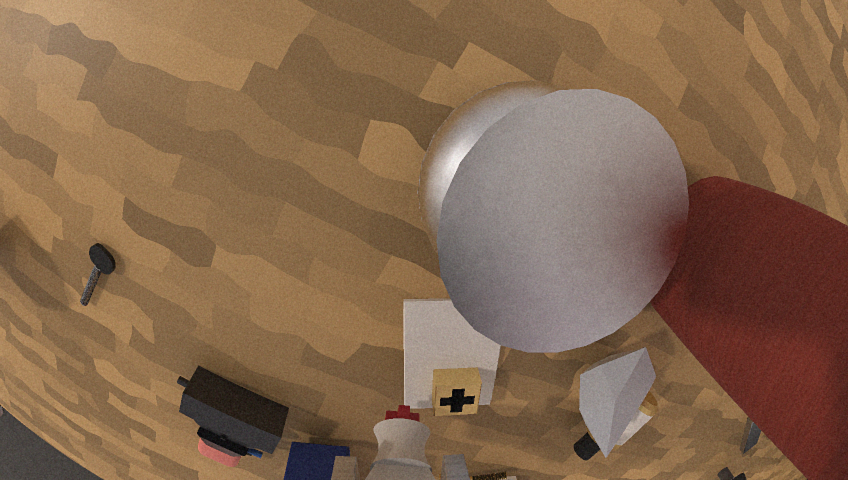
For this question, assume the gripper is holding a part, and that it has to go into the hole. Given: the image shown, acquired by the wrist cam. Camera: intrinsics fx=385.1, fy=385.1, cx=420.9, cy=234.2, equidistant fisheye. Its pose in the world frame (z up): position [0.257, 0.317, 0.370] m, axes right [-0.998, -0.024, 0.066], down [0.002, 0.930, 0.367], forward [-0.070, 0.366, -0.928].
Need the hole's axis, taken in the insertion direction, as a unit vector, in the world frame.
[0.00, 0.00, -1.00]

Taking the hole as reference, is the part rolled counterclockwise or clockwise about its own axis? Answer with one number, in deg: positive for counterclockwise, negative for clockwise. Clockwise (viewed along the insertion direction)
-7

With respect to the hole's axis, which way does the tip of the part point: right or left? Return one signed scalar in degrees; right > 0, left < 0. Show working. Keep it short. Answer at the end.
Tip at (402, 415)
20 mm back along its center line: (401, 460)
If it were straight, that would be at (404, 459)
The difference has a component of 3.0 px left
At about 3.15 px/mm, that's 3.0 / 3.15 = 1.0 mm
Its back end leans asin(1.0 / 20) = 3° that way, so its tip points right
Answer: 3

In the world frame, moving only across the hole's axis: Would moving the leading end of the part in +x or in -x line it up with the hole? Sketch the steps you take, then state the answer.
Move right ≈ 19.8 mm, along [-0.99, -0.11, 0.00]
Move away from the camera ≈ -3.8 mm, along [-0.11, 0.99, 0.00]
x: 19.8 × -0.99 + -3.8 × -0.11 = -19.2 mm
Answer: -x

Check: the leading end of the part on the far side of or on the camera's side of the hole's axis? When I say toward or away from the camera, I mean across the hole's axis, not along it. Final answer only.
far side

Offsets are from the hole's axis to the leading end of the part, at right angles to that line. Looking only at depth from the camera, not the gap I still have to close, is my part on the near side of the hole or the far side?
It's on the far side.
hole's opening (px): (457, 401)
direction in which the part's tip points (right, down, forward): [-0.02, -0.40, 0.92]
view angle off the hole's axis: 47°

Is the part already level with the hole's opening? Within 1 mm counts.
yes
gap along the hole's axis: 0.4 mm
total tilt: 3°
